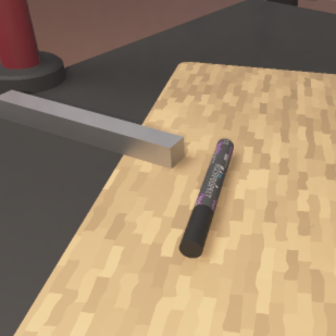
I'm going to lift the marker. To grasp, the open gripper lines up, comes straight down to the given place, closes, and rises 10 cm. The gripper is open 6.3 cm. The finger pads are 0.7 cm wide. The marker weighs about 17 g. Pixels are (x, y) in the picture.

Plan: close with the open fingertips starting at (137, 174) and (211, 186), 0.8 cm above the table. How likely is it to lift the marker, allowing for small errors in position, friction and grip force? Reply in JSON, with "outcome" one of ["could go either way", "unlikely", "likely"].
{"outcome": "unlikely"}
